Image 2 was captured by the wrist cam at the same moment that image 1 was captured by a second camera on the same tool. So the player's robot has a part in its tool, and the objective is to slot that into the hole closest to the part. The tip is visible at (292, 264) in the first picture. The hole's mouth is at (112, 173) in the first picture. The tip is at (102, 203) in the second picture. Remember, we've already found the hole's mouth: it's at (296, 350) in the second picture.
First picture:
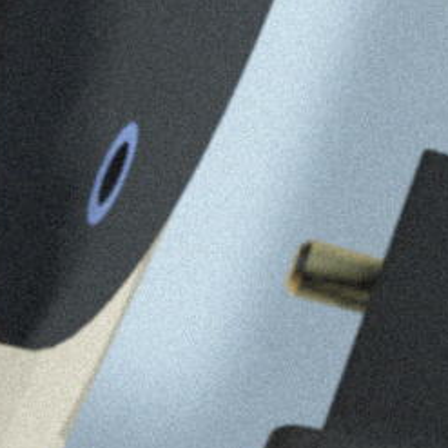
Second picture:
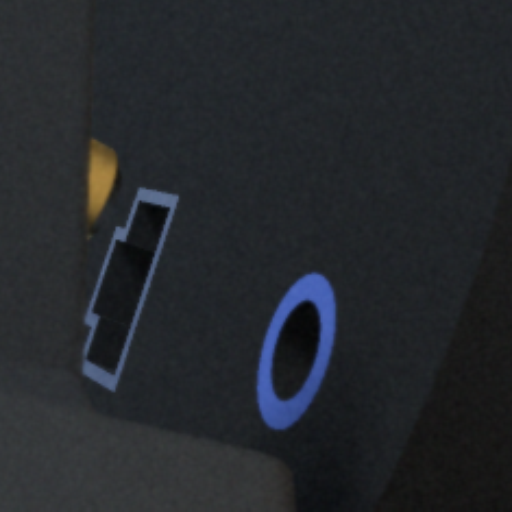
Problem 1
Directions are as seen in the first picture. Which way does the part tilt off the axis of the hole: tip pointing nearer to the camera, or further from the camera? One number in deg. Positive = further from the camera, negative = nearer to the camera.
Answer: -6
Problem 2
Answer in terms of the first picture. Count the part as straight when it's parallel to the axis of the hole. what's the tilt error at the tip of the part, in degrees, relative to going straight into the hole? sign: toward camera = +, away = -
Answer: +6°
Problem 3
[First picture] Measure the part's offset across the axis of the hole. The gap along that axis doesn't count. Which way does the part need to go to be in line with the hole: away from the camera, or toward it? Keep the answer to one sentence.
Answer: It needs to go toward the camera.
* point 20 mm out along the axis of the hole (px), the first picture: (357, 243)
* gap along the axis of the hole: 15 mm
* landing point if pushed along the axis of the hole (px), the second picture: (348, 296)
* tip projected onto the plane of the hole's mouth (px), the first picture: (109, 214)
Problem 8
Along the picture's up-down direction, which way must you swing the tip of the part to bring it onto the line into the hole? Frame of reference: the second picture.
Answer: Upward
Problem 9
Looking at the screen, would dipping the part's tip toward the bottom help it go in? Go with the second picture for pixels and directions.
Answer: No
